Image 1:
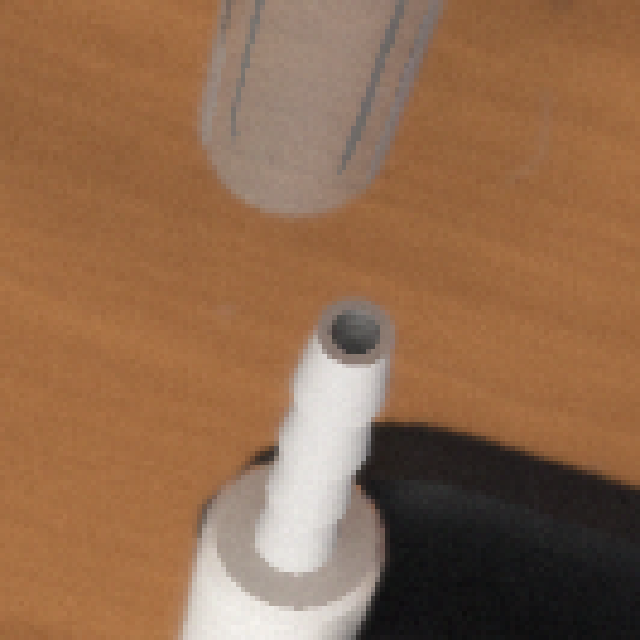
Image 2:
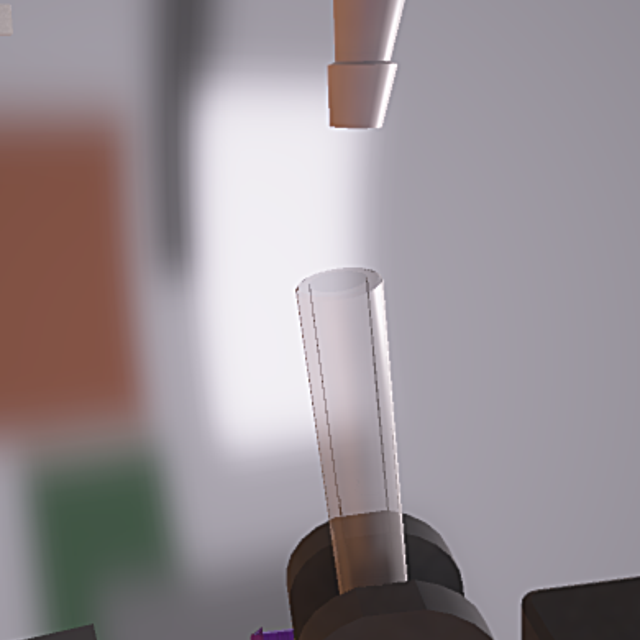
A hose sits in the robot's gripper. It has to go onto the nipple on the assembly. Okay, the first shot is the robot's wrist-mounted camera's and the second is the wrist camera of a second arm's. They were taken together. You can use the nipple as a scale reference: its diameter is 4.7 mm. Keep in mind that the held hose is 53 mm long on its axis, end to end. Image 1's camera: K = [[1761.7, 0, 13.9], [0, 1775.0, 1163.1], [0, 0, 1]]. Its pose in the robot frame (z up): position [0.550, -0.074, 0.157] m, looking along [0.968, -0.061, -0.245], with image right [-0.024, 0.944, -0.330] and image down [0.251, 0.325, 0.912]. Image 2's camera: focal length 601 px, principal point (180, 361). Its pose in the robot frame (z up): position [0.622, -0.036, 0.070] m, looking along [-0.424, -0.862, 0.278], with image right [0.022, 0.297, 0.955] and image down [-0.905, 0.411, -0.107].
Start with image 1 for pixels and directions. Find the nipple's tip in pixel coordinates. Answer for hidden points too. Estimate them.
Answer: (355, 332)
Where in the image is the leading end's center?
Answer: (295, 124)
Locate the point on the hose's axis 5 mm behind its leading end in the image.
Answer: (318, 41)
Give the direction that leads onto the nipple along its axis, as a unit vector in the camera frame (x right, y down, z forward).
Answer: [-0.01, 0.22, 0.98]
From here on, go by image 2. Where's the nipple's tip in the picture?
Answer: (355, 126)
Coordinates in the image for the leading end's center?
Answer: (337, 281)
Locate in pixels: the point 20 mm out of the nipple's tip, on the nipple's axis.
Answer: (329, 373)
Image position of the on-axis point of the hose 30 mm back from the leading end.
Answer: (366, 537)
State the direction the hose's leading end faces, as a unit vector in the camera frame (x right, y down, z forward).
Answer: [-0.22, -0.88, -0.42]
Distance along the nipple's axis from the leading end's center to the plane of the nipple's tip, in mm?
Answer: 13.3 mm
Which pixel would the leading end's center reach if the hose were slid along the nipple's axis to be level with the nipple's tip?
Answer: (354, 120)
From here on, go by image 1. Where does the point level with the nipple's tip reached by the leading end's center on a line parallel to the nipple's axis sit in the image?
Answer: (247, 351)
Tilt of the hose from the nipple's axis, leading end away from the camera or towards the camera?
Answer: away
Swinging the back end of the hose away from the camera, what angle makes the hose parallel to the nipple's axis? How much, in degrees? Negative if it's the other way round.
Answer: 11
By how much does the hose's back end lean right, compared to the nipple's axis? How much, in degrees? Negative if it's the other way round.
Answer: 3
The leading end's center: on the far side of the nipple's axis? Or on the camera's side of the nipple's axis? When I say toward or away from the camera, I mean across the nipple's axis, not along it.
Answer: camera's side
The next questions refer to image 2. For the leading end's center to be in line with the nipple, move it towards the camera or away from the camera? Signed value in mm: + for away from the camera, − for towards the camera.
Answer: -5.2
